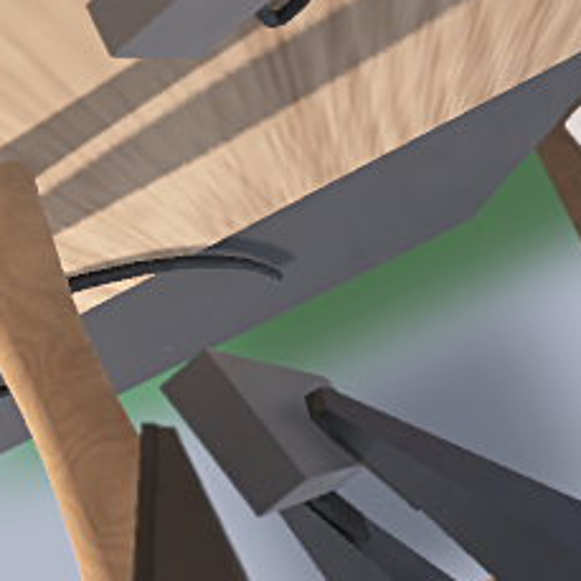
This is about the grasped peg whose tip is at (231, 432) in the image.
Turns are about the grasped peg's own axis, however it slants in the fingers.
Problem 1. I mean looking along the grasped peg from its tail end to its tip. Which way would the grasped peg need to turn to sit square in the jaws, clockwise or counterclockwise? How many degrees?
Counterclockwise, 6.2°
